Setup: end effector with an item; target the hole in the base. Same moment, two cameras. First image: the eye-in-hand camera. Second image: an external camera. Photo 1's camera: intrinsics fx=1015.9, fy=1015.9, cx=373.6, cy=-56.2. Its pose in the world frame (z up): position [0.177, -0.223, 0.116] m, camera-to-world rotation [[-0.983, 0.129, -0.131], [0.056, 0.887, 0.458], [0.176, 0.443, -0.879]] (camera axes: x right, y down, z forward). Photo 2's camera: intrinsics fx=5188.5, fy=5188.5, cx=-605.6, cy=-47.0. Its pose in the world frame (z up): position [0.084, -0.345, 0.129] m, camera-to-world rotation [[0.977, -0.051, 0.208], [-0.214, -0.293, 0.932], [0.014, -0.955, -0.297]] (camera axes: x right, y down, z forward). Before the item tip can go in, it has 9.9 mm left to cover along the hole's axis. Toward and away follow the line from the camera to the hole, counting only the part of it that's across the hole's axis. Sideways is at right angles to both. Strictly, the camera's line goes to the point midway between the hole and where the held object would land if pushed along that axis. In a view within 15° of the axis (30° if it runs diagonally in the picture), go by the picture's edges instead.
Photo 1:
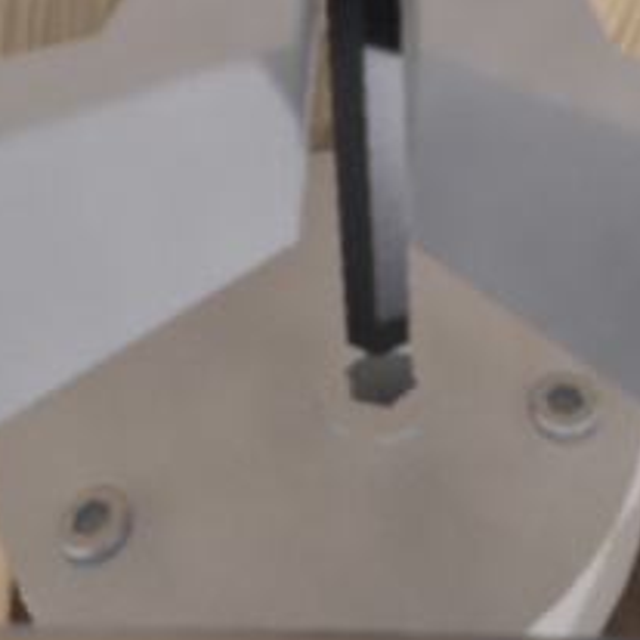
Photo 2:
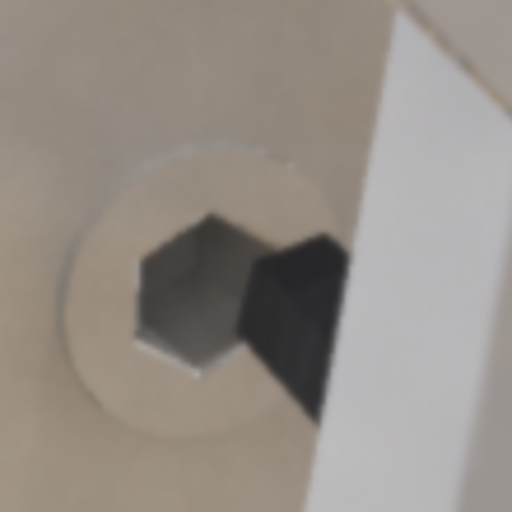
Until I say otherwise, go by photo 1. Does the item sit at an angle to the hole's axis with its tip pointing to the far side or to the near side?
near side

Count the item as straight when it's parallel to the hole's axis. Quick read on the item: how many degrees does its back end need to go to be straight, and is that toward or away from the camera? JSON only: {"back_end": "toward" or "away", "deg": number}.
{"back_end": "toward", "deg": 2}

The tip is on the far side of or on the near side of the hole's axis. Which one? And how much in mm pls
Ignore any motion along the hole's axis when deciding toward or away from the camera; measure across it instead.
near side, 3.5 mm

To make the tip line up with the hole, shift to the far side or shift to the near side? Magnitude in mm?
far side, 3.5 mm

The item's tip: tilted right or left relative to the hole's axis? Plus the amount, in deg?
left, 6°

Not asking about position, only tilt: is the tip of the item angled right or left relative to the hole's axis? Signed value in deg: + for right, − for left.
-6

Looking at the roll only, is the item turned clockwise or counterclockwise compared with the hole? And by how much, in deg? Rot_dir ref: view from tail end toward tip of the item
clockwise, 10°
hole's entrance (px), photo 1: (381,374)
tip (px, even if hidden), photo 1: (378,332)
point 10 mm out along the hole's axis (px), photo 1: (368,304)
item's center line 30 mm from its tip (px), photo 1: (366,59)
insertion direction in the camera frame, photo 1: [0.13, 0.87, 0.47]
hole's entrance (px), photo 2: (207,294)
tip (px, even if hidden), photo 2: (303,300)
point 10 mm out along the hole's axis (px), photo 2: (305,374)
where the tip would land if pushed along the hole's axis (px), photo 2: (204,223)
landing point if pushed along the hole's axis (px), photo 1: (391,402)

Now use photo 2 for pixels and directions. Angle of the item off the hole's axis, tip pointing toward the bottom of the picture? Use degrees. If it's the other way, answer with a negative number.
-5
